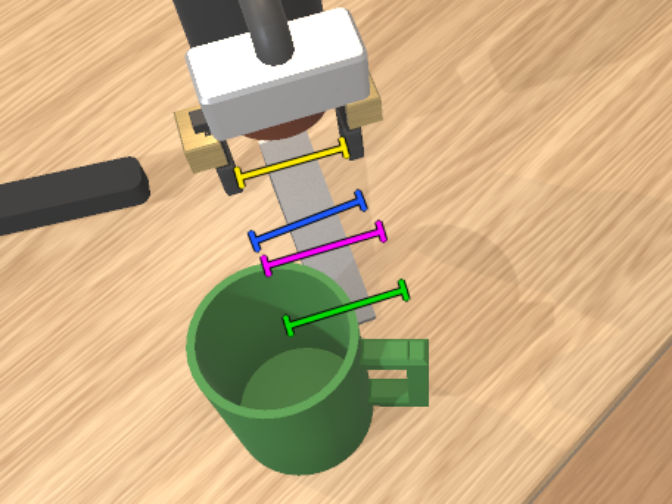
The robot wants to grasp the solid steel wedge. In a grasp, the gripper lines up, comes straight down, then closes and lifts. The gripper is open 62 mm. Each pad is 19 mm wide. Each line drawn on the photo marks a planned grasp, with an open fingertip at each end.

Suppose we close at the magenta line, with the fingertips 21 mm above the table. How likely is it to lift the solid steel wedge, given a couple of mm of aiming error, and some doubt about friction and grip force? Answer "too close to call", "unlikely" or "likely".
unlikely
